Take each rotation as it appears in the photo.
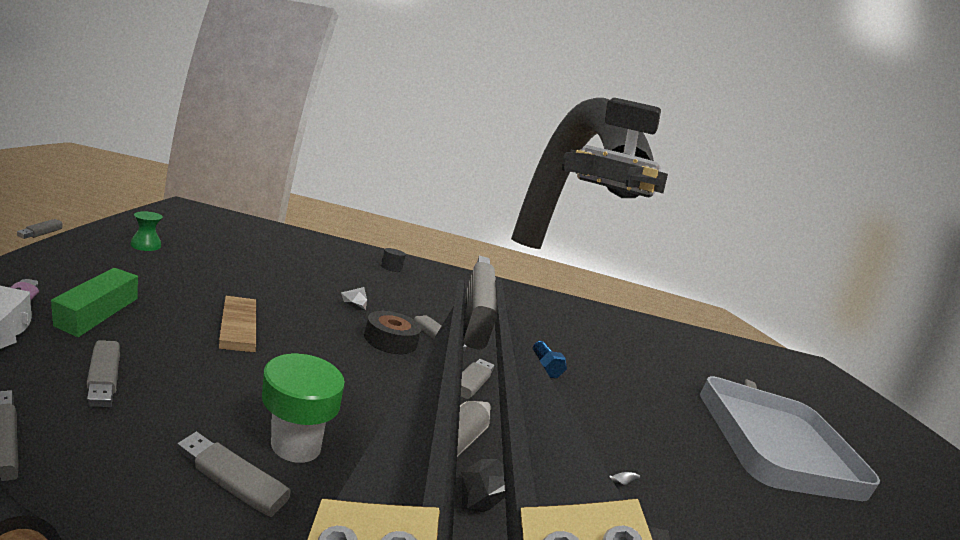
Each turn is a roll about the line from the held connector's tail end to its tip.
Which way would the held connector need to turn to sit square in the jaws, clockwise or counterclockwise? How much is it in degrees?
counterclockwise, 17 degrees
